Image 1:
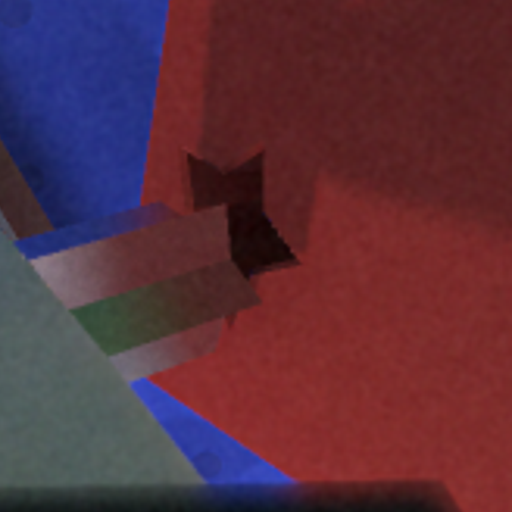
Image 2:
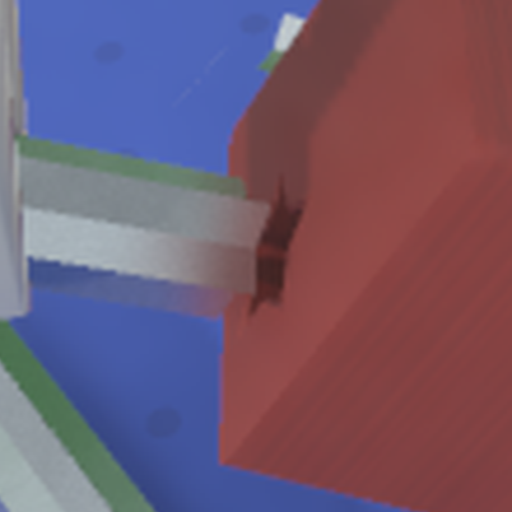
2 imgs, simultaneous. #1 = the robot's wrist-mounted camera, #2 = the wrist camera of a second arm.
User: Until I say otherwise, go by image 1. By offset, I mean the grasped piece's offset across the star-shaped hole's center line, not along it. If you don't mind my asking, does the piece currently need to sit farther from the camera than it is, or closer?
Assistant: farther

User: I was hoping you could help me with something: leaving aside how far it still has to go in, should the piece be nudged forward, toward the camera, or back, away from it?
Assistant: back

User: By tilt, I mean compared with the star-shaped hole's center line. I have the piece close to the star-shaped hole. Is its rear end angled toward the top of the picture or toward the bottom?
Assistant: Bottom

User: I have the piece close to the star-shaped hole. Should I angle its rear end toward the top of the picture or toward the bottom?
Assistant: Top

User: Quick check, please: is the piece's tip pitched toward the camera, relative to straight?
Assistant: Yes

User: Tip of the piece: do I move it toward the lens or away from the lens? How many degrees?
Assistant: Away from the lens, 3°

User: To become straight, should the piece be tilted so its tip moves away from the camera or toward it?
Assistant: It should be tilted so its tip moves away from the camera.

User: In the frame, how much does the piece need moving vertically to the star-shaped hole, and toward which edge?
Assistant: 4.7 mm, toward the top edge

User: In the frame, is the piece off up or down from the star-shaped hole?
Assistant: down

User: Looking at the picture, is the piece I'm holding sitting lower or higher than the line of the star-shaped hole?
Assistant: lower
